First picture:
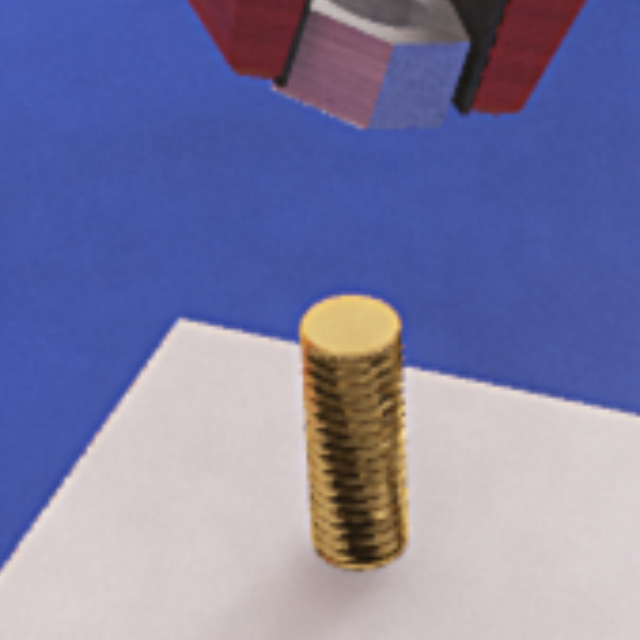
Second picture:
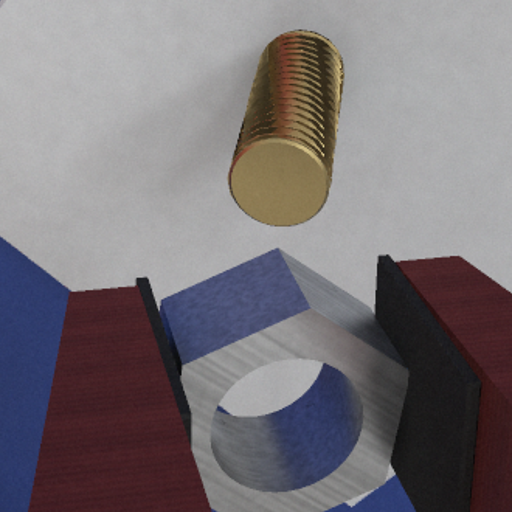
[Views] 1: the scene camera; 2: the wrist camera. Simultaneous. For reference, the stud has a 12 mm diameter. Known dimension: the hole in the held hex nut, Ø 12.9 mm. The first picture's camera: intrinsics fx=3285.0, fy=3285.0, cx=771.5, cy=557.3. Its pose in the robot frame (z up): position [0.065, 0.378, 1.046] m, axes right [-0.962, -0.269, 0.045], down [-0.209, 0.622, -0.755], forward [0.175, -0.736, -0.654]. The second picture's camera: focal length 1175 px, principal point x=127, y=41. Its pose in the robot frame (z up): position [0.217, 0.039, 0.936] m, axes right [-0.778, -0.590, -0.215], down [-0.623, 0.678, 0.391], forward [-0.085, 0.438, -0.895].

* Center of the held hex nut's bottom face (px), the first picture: x=348, y=86
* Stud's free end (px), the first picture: x=350, y=323
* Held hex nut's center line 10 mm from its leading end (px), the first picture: x=374, y=2
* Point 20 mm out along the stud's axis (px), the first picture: x=343, y=178
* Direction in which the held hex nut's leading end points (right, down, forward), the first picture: [-0.34, 0.83, 0.44]
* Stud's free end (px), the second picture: x=278, y=184
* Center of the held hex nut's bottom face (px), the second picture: x=256, y=355
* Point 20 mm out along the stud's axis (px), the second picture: x=257, y=285
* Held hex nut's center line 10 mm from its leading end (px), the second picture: x=286, y=425
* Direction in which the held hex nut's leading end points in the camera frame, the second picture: [-0.15, -0.32, 0.94]
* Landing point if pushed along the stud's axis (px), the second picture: x=288, y=182
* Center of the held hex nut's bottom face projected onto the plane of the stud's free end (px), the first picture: x=358, y=319
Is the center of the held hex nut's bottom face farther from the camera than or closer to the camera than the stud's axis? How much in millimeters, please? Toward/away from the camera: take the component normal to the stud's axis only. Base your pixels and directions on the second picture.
Closer, 1 mm
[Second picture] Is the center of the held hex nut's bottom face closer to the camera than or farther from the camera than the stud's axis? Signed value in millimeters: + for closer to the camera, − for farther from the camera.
1
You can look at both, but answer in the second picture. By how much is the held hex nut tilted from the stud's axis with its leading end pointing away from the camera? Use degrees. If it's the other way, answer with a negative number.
7
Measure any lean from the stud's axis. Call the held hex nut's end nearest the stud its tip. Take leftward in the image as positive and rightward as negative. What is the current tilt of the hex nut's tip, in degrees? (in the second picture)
20°
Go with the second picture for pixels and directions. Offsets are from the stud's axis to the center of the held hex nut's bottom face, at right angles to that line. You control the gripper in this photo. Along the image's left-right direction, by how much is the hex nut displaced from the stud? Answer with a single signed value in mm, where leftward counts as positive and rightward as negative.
-1 mm
